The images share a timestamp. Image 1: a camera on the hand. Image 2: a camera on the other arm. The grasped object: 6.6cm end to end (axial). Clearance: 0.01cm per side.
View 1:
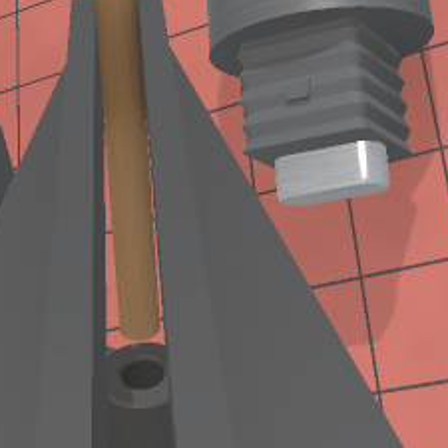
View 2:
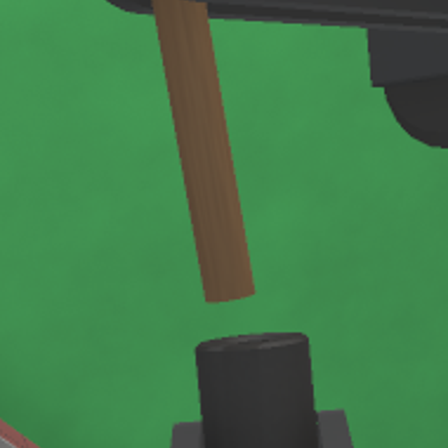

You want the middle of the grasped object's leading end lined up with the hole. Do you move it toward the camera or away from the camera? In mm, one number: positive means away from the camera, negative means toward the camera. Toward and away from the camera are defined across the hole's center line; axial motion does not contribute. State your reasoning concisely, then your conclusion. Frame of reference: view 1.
View 1: tip at (140, 328), hole at (142, 371)
View 2: tip at (230, 297), hole at (251, 339)
Let g be the gap along the axis, d the offset away from view 1's camera, and s the offset to the right in view 1
s ≈ 0.1 mm
In view 1 it looks 4.9 mm out along the axis: 0.76 g + 0.65 d = 4.9
In view 2 it looks 4.3 mm out along the axis: 0.99 g - 0.07 d + 0.07 s = 4.3
Solving: g = 4.5 mm, d = 2.3 mm
=> -2.3
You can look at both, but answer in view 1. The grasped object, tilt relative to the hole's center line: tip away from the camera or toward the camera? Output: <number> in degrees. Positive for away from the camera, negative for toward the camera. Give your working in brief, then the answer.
If it were straight, the grasped object would be seen about 51° from end-on
It's seen about 57° from end-on
Its tail end leans 57 - 51 = 6° away from the camera, so its tip points toward the camera
=> -6
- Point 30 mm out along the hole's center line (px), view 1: (126, 158)
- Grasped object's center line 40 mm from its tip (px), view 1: (118, 20)
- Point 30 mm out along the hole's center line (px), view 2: (222, 34)
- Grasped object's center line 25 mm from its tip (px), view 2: (185, 39)
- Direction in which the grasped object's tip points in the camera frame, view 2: [0.16, 0.97, 0.17]
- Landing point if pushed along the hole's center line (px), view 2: (234, 342)
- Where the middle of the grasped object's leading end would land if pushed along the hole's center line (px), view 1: (142, 358)
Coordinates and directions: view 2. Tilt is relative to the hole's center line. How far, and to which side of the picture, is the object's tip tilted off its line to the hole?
4° to the right
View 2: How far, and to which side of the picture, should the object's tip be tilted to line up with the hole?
4° to the left
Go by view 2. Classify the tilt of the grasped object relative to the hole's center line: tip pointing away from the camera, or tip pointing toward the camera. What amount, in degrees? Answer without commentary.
Away, 4 deg
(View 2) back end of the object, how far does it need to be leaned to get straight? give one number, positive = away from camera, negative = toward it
+4°
